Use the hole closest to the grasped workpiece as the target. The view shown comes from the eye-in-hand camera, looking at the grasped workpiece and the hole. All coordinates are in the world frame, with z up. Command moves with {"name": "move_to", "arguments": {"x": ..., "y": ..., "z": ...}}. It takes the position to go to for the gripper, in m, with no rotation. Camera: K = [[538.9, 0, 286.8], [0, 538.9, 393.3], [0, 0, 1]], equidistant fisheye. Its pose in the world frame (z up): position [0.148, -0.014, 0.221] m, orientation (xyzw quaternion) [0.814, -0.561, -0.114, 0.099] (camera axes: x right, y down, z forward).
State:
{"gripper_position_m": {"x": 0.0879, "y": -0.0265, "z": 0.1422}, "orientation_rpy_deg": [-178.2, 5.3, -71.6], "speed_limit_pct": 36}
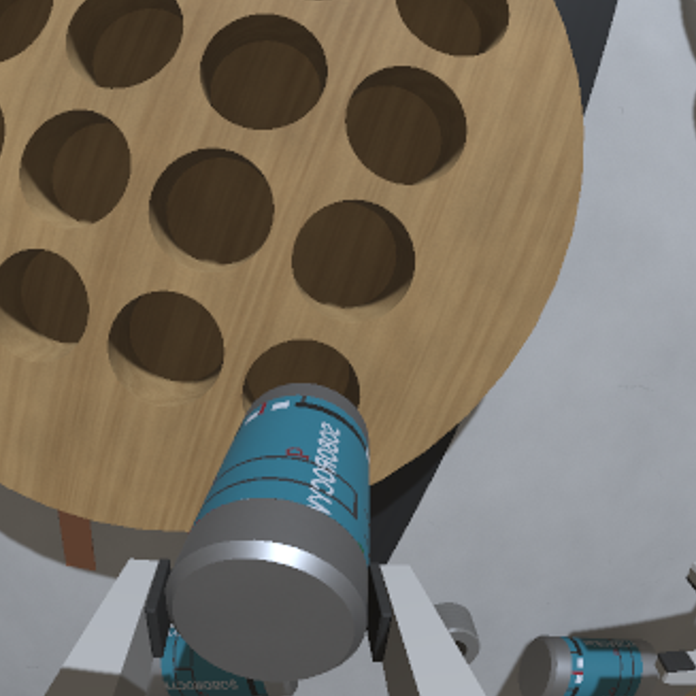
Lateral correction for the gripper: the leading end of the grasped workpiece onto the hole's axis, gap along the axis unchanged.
{"name": "move_to", "arguments": {"x": 0.0927, "y": -0.0246, "z": 0.1424}}

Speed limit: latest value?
36%

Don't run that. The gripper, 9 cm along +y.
{"name": "move_to", "arguments": {"x": 0.0879, "y": 0.0635, "z": 0.1422}}
